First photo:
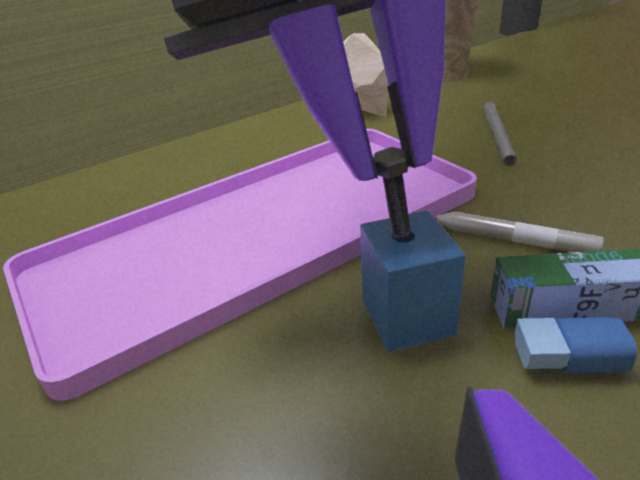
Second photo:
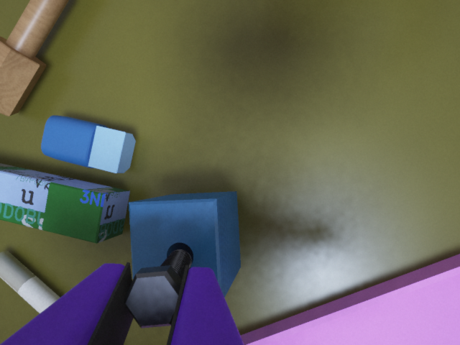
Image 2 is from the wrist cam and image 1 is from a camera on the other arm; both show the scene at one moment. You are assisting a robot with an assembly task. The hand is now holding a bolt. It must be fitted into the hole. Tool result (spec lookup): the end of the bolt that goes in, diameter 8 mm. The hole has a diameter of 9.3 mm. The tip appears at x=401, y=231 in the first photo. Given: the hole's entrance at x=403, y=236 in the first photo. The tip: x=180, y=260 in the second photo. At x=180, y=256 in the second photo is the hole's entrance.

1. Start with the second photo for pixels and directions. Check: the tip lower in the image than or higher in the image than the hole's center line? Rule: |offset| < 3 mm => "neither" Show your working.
Tip at x=180, y=260, hole at x=180, y=256
Gap along the axis ≈ 1.6 mm
Pushed straight in, it lands at x=181, y=259
Its miss has a component of 3.1 px toward the bottom of the picture
Scale that way ≈ 3.0 px/mm
Offset = 3.1 / 3.0 = 1.0 mm
So: neither

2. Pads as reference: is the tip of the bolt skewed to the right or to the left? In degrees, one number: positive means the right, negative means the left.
0

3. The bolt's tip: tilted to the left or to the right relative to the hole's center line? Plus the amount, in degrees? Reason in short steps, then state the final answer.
Tip at x=180, y=260
30 mm back along its center line: x=158, y=293
If it were straight, that would be at x=140, y=292
The difference has a component of 17.1 px to the right
At about 3.92 px/mm, that's 17.1 / 3.92 = 4.4 mm
Its tail end leans asin(4.4 / 30) = 8° that way, so its tip points to the left
So: left, 8°
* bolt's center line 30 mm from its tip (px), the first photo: x=391, y=166
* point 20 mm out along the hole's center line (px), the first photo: x=404, y=192
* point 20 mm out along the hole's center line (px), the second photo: x=156, y=274
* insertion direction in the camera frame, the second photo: [0.18, 0.00, 0.98]
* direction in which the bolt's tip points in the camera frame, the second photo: [0.03, 0.00, 1.00]
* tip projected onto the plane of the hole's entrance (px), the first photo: x=401, y=234
